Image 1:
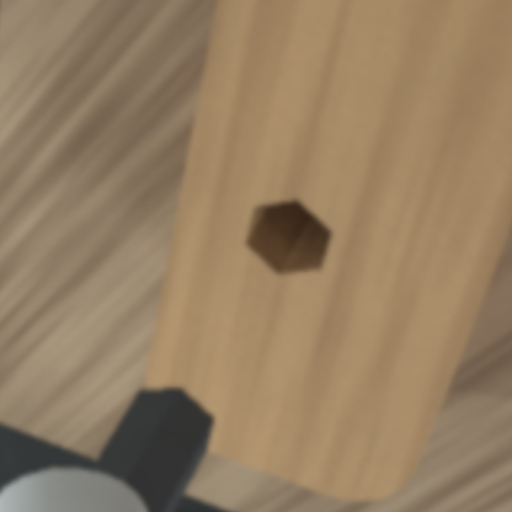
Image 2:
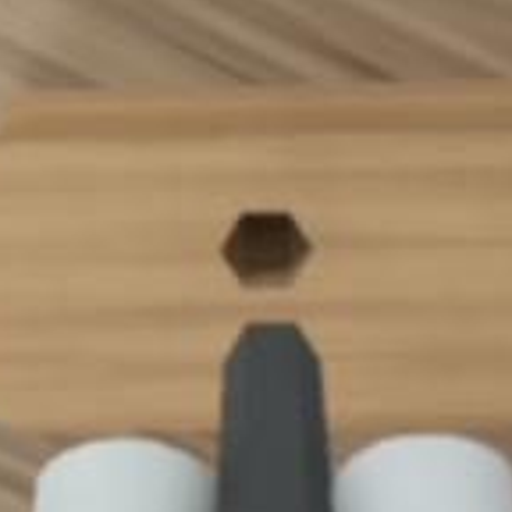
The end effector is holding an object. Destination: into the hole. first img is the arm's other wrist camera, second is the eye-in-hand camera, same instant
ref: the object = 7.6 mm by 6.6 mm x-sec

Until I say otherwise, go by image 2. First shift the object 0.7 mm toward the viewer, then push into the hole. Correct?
No. That move goes the wrong way. Shift the object 0.7 mm away from the viewer. Then guide it straight in.

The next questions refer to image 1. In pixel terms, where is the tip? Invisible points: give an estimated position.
(173, 420)

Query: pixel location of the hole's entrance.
(287, 238)

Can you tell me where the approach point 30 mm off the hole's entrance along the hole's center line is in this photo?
(175, 435)

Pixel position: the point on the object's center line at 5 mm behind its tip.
(150, 459)

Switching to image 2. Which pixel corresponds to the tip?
(271, 361)

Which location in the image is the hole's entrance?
(266, 250)

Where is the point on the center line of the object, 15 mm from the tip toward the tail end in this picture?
(273, 444)

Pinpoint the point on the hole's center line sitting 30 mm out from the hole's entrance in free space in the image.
(267, 376)

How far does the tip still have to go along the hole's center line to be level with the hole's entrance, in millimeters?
28.9 mm

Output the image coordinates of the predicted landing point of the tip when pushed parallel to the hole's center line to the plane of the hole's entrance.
(269, 243)

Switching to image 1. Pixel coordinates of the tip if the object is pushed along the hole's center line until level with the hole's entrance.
(281, 232)
